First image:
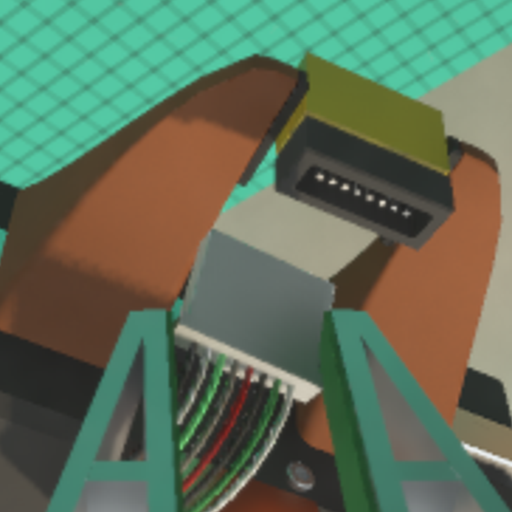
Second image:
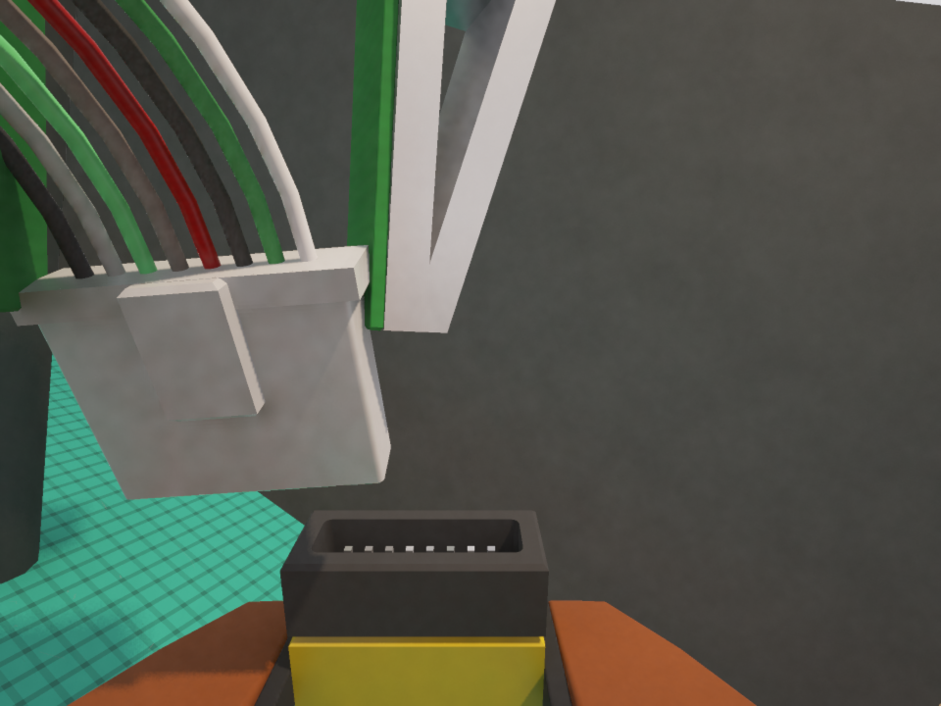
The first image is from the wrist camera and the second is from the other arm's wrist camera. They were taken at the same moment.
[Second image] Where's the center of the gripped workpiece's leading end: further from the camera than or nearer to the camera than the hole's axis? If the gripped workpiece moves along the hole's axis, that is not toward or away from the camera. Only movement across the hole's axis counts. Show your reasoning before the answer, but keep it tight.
The second image: leading end at [264, 473], hole at [419, 535]
The first image: leading end at [268, 263], hole at [364, 202]
Let g be the gap along the axis, d the offset away from the second image's camera, and s the offset to the right in the second image
s ≈ -12.4 mm
In the second image it looks 5.2 mm out along the axis: 0.82 g + 0.56 d + 0.08 s = 5.2
In the first image it looks 7.7 mm out along the axis: 0.67 g - 0.7 d + 0.23 s = 7.7
Solving: g = 10.8 mm, d = -4.7 mm
Answer: nearer
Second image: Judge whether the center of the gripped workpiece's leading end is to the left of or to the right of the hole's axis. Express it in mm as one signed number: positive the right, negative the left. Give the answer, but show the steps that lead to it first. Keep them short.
Leading end at [264, 473], hole at [419, 535]
Gap along the axis ≈ 10.8 mm
Pushed straight in, it lands at [278, 592]
Its miss has a component of 143.9 px to the left
Scale that way ≈ 11.61 px/mm
Offset = 143.9 / 11.61 = 12.4 mm
Answer: -12.4
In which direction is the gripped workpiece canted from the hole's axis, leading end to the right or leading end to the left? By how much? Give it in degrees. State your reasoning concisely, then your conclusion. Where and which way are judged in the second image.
Leading end at [264, 473]
10 mm back along its center line: [226, 357]
If it were straight, that would be at [249, 346]
The difference has a component of 19.4 px to the left
At about 15.65 px/mm, that's 19.4 / 15.65 = 1.2 mm
Its tail end leans asin(1.2 / 10) = 7° that way, so its leading end points to the right
Answer: right, 7 deg
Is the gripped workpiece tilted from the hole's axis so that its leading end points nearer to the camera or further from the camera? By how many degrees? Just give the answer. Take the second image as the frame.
further, 10 deg
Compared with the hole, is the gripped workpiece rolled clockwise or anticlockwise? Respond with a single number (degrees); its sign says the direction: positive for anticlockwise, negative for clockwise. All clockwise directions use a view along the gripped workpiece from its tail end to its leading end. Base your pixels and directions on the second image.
0
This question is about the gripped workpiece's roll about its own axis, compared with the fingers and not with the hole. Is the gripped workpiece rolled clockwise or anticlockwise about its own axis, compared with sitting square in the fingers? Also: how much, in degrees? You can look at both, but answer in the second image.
clockwise, 21 deg
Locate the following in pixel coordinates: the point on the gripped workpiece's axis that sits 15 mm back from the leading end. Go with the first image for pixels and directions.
[245, 356]
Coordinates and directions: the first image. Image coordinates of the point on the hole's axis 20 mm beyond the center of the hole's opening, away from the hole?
[369, 308]
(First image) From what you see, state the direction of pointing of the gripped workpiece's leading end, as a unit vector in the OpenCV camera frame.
[0.27, -0.76, 0.59]
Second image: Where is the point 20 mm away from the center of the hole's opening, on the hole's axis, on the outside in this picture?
[413, 333]
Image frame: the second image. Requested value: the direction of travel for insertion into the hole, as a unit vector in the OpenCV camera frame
[0.00, 0.97, 0.26]
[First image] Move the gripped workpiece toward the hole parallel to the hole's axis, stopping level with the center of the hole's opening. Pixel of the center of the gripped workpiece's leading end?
[270, 209]
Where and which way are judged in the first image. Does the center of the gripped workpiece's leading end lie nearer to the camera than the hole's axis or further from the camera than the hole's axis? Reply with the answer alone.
further
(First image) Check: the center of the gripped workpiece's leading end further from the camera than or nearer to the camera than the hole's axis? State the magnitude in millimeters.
further, 1.3 mm
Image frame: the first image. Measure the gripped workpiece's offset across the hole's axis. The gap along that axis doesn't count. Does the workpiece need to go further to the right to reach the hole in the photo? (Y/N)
Y
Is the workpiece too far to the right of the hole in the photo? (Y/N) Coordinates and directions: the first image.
N
